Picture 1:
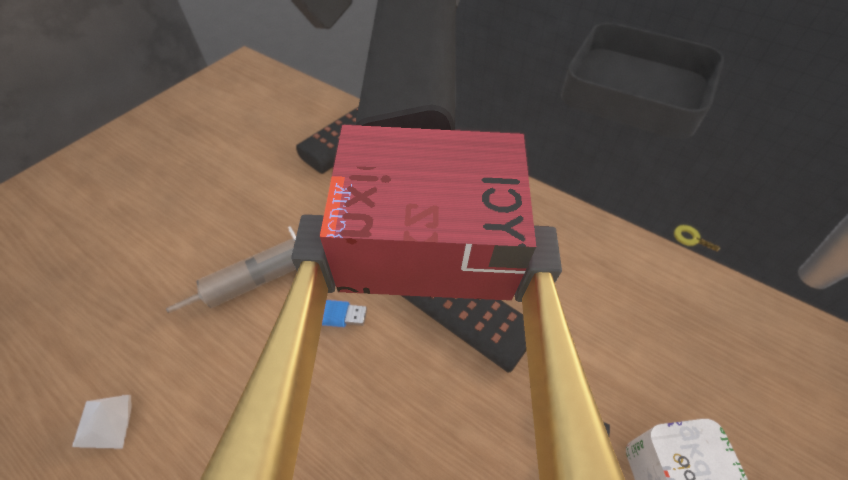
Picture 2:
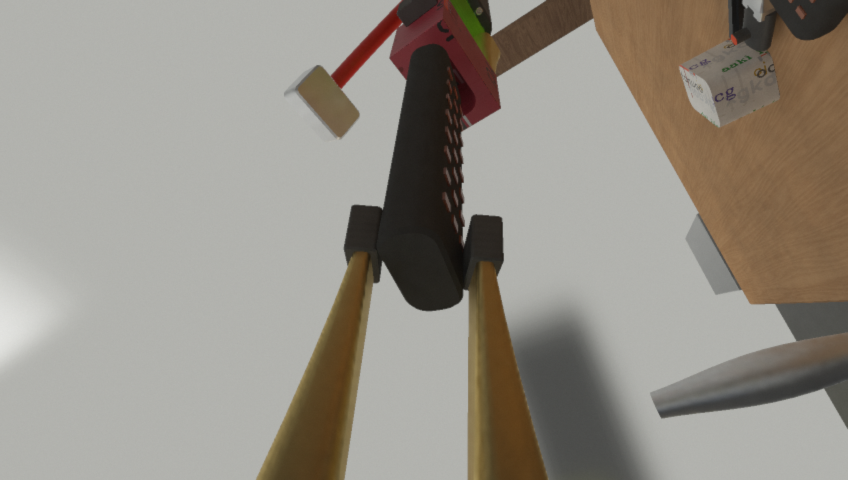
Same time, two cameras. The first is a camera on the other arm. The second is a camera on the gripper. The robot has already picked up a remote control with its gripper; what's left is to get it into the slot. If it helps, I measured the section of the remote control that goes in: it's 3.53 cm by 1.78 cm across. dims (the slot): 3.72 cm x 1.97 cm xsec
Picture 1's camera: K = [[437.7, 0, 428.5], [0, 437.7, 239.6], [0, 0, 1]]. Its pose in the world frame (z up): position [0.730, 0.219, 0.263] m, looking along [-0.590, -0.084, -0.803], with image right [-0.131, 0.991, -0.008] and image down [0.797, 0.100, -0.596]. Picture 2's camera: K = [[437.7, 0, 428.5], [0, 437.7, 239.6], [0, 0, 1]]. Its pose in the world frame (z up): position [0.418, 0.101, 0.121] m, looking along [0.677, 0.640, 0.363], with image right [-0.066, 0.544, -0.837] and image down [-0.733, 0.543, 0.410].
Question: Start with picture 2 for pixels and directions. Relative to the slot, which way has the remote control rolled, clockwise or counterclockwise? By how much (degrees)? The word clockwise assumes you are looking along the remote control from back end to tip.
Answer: 18° clockwise
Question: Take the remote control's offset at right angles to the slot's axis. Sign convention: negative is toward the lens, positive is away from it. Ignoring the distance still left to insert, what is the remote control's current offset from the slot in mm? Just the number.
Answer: -9.9
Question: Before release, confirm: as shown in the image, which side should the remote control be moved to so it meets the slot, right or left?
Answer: Right
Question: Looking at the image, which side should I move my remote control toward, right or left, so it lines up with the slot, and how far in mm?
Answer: Right, 4.9 mm
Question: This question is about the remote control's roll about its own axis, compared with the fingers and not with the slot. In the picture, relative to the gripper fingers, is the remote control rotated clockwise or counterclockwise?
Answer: It's rotated counterclockwise.
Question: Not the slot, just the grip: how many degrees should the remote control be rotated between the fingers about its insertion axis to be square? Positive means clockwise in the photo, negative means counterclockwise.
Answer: 22°
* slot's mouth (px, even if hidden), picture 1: (434,162)
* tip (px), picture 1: (404,133)
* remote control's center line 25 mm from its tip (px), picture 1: (408,86)
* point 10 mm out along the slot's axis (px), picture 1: (435,140)
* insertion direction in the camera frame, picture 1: [-0.04, 0.84, -0.54]
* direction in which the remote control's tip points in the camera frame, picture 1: [-0.04, 0.84, -0.54]
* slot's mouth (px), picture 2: (446,87)
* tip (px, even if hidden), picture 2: (436,81)
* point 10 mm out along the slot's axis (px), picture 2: (445,96)
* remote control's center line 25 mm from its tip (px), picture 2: (434,107)
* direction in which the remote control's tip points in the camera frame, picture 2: [0.05, -0.71, 0.71]
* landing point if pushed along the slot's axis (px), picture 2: (437,67)
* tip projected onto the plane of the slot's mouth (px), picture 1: (401,165)
